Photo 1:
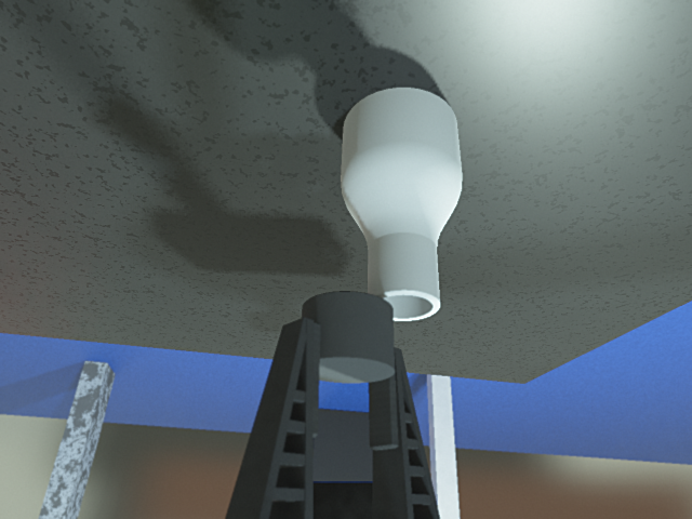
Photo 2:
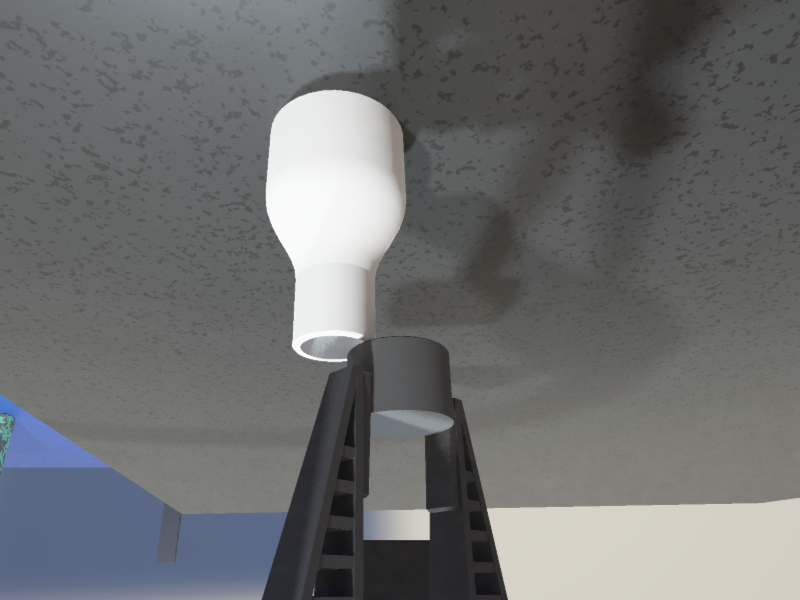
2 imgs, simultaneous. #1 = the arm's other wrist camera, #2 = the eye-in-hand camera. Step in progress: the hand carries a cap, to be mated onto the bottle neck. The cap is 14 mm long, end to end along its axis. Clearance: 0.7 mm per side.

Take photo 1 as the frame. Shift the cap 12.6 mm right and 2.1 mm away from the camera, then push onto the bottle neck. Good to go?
Yes. It's already straight, so go ahead.
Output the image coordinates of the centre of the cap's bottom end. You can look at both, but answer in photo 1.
(347, 309)
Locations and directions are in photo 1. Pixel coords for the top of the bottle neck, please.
(403, 307)
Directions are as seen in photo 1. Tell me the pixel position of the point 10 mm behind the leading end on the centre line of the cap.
(346, 352)
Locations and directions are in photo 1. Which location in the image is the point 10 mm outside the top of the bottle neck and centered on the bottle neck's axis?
(404, 349)
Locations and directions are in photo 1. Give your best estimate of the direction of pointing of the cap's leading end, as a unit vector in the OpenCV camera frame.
[0.03, -0.89, 0.46]
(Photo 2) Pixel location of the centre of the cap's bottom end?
(398, 355)
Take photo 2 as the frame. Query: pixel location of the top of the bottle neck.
(334, 348)
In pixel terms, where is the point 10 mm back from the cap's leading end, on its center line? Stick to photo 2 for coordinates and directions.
(399, 403)
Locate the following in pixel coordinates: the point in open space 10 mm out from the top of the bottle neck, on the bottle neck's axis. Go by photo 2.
(333, 396)
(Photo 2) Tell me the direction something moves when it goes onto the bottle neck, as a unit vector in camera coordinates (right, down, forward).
[-0.04, -0.90, 0.43]
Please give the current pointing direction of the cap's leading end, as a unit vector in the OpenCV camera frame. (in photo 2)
[-0.03, -0.89, 0.46]
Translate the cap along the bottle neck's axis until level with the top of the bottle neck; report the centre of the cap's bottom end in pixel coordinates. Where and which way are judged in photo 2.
(397, 348)
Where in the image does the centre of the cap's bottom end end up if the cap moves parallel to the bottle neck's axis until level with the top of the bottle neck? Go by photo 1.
(347, 302)
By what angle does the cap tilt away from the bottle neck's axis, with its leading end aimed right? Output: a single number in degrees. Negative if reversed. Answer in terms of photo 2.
1
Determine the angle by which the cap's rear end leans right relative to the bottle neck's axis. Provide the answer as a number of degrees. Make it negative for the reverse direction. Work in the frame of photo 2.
-1
